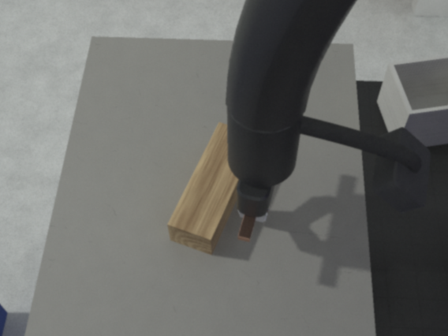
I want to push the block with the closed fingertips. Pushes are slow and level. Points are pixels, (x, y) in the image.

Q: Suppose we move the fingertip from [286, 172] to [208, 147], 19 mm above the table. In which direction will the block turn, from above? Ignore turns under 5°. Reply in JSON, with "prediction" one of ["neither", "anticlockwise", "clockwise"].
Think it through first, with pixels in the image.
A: In the image, it goes mostly left.
The center of mass is at [215, 186].
The push's line passes above the center of mass.
Pushing left, above the center of mass, turns it counterclockwise.
Answer: {"prediction": "anticlockwise"}
